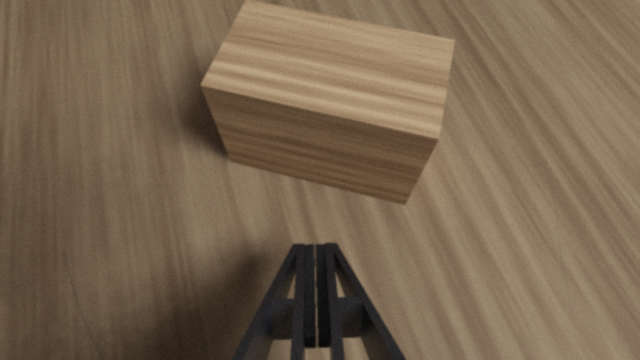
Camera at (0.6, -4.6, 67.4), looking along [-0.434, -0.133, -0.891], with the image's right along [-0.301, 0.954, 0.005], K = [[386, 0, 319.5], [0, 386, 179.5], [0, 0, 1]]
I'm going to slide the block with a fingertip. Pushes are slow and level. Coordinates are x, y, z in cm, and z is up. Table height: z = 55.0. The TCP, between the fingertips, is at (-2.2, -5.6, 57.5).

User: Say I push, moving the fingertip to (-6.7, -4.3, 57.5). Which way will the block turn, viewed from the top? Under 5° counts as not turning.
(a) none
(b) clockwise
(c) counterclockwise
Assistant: c

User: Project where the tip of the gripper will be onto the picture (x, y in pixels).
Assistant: (398, 124)

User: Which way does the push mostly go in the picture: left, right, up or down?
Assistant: up

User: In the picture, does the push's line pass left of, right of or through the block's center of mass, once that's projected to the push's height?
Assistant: Right of it
